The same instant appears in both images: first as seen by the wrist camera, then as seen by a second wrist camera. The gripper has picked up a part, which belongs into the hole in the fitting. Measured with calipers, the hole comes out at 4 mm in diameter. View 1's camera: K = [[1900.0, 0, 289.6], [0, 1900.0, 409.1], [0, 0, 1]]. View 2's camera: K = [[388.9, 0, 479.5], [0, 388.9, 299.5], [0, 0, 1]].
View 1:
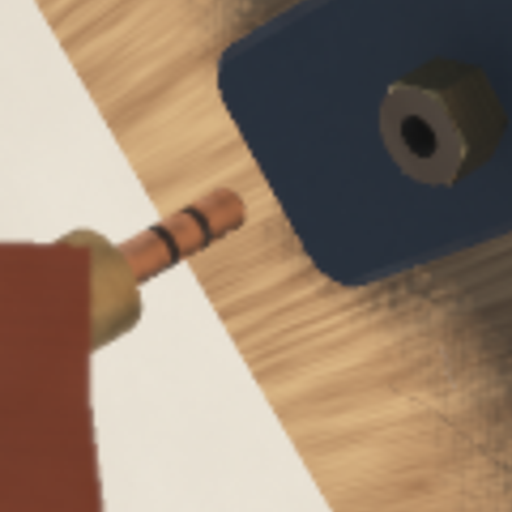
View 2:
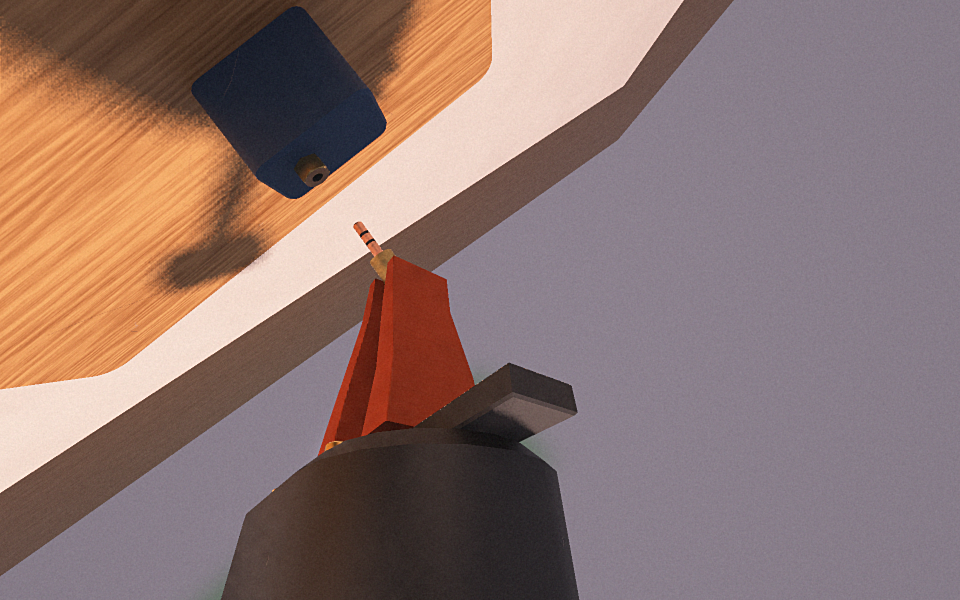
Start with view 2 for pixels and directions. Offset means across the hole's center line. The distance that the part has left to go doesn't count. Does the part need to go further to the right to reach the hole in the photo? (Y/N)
N

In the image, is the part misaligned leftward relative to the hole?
No

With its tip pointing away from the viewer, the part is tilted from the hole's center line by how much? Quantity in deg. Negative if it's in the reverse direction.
-2

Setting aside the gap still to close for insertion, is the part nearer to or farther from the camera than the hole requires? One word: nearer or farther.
farther
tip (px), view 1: [234, 205]
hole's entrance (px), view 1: [419, 136]
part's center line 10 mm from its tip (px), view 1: [141, 258]
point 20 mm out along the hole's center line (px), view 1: [252, 241]
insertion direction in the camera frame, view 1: [0.68, -0.49, 0.54]
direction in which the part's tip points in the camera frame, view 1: [0.68, -0.46, 0.58]
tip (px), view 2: [356, 223]
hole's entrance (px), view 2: [317, 177]
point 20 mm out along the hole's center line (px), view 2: [353, 223]
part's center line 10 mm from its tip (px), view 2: [373, 247]
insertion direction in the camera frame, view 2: [-0.62, -0.78, 0.07]
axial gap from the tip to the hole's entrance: 19.5 mm
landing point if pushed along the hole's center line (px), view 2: [322, 180]
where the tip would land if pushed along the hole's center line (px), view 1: [398, 104]

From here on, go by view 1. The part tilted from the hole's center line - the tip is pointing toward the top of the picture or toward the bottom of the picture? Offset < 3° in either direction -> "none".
none
